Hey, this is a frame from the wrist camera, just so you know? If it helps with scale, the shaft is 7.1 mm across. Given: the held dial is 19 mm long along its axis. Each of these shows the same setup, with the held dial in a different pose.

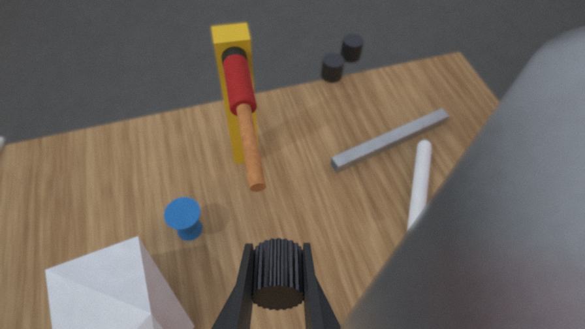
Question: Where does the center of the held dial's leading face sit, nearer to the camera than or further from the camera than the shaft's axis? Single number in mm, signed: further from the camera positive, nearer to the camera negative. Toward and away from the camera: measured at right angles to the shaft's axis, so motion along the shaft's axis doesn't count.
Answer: 0.9
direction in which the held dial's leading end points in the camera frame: [-0.02, -0.70, 0.72]

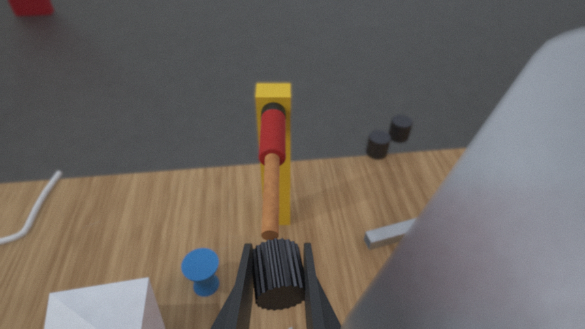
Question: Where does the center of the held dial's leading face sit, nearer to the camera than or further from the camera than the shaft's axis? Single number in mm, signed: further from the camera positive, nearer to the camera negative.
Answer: 0.0
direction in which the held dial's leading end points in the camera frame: [-0.16, -0.71, 0.69]

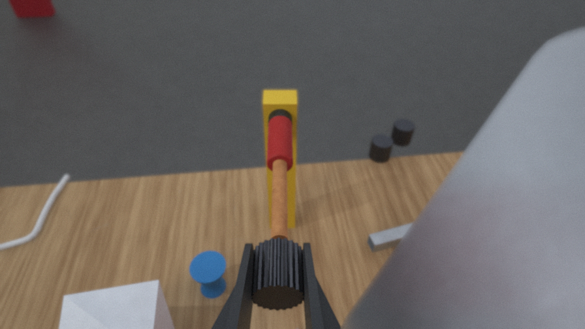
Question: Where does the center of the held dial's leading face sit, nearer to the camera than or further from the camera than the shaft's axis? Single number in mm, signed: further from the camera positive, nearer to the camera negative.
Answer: -5.5
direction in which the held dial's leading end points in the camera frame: [-0.02, -0.70, 0.72]

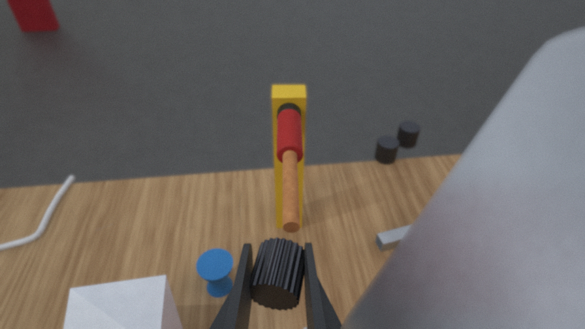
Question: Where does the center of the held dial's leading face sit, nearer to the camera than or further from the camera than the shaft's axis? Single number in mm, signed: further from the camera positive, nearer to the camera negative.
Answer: 0.7
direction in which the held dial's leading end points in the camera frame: [0.19, -0.69, 0.70]
